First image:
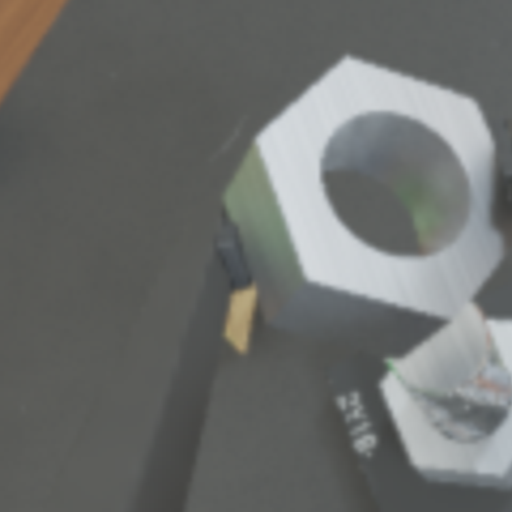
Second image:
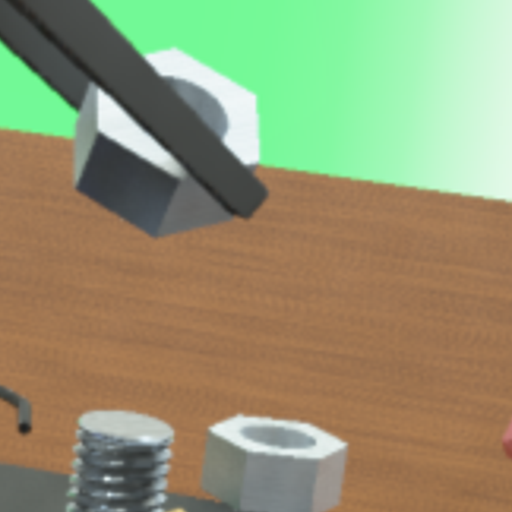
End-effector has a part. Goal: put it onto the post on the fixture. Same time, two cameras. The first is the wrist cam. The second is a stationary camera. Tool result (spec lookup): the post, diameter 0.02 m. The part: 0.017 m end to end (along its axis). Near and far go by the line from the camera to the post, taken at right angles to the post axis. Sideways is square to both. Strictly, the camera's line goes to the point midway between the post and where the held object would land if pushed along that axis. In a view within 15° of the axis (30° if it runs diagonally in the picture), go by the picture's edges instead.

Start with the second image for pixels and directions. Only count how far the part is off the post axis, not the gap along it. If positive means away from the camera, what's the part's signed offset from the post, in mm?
+3.4 mm
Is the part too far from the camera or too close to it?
Too far from the camera, by 3.4 mm.
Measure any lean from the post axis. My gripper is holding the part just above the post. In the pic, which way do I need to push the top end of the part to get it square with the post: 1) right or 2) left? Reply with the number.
2
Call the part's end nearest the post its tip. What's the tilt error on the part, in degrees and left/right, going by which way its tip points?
12° left
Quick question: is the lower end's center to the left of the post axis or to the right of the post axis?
Left
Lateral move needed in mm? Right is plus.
1.2 mm
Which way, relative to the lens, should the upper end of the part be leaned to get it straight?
Away from the lens
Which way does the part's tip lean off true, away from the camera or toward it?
Away
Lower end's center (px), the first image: (351, 235)
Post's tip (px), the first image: (436, 340)
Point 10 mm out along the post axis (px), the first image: (427, 323)
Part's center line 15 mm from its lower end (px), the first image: (391, 188)
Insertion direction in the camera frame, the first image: [0.21, 0.47, 0.86]
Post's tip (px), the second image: (125, 424)
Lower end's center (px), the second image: (152, 172)
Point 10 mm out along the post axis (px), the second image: (132, 376)
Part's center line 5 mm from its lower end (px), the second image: (159, 155)
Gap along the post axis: 51.3 mm
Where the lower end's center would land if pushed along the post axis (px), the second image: (120, 418)
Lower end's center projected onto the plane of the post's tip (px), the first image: (417, 342)
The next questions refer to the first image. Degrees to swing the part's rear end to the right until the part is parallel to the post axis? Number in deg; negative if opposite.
-30
